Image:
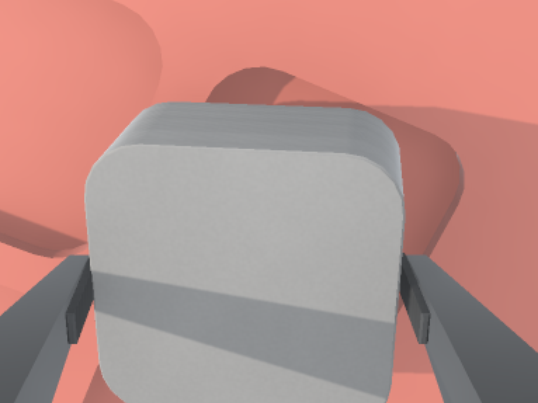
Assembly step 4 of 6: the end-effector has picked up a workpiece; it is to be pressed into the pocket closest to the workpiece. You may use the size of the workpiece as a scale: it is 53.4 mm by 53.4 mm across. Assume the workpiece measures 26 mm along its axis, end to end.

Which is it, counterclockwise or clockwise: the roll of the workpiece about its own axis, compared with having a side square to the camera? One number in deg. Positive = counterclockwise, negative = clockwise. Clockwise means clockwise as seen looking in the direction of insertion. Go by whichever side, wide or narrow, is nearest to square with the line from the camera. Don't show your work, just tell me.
15
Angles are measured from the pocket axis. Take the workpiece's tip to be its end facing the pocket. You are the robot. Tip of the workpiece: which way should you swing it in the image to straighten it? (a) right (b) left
b
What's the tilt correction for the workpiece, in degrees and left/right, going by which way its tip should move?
8° left
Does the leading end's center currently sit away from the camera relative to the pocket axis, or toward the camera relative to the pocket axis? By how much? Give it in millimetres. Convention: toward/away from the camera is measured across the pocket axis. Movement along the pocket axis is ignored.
Toward, 2.2 mm
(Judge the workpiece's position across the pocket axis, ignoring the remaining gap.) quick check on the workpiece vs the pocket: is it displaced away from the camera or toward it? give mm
toward the camera, 2.2 mm
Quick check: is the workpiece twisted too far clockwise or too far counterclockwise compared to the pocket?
counterclockwise
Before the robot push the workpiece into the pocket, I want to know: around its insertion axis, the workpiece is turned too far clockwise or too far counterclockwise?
Too far counterclockwise
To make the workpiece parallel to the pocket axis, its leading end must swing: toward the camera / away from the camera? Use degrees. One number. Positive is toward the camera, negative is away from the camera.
-1
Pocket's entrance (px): (301, 224)
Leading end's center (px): (259, 232)
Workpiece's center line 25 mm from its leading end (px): (241, 294)
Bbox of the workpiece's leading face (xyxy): [121, 98, 404, 355]
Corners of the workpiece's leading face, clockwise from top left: (121, 98), (404, 109), (385, 355), (137, 336)
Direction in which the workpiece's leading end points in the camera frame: [0.14, -0.40, 0.91]
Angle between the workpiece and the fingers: 8°
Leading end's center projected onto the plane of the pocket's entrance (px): (259, 218)
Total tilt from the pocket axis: 8°
